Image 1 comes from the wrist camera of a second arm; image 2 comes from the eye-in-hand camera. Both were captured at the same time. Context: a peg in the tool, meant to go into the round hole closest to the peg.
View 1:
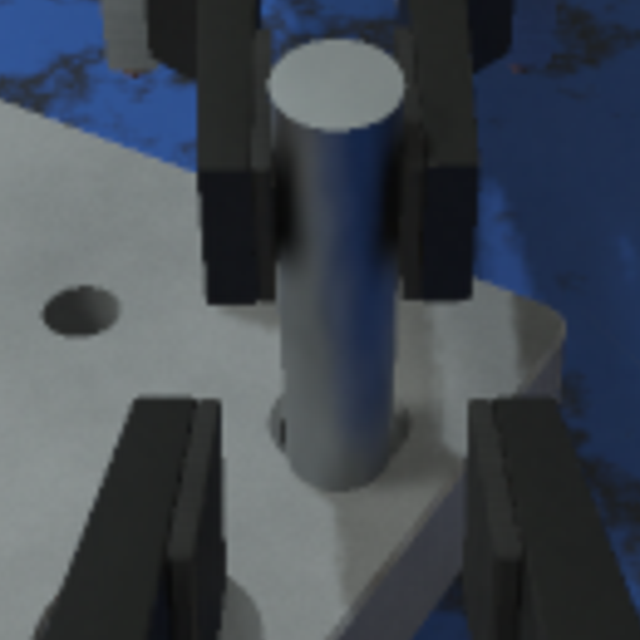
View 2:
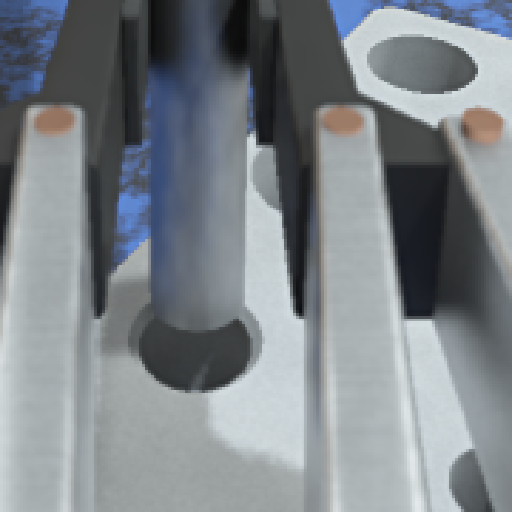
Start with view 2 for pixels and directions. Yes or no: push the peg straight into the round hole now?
No. Swing the peg's tail end 8.0° nearer to the camera, pivoting on its tip. Shift the peg 7.2 mm nearer to the camera. Then slide it straight in.
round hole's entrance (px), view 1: (339, 421)
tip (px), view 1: (338, 448)
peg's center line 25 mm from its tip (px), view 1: (338, 344)
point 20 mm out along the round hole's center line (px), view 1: (339, 326)
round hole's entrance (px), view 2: (195, 337)
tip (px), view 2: (197, 299)
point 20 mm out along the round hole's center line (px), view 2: (195, 242)
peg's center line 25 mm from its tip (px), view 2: (198, 169)
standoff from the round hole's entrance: 1.3 mm
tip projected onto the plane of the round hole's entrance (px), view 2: (197, 305)
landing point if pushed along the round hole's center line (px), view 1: (338, 454)
